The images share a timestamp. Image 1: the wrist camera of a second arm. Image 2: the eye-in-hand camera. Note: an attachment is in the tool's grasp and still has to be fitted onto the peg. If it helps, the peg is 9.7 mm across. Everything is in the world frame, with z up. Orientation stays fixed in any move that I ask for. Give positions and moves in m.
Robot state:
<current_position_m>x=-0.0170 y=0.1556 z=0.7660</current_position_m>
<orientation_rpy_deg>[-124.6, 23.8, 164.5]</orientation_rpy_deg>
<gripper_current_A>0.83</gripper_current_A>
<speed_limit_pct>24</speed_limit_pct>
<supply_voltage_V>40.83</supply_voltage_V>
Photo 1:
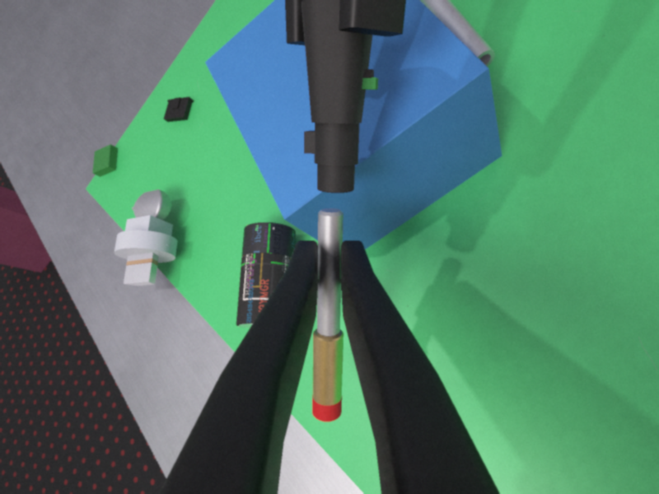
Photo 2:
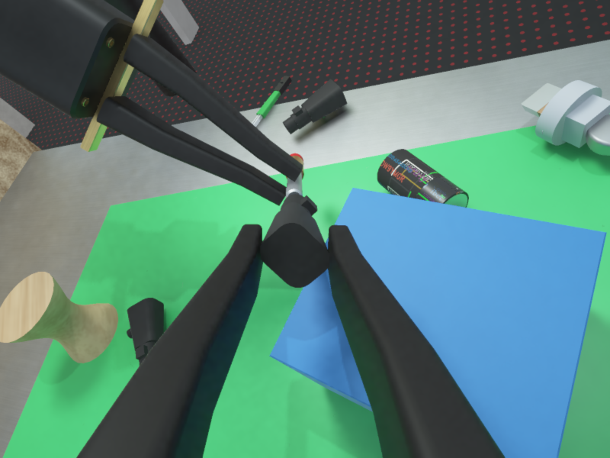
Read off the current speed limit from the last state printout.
24%
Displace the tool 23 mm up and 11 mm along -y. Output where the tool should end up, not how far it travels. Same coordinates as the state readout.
x=-0.0170 y=0.1446 z=0.7890
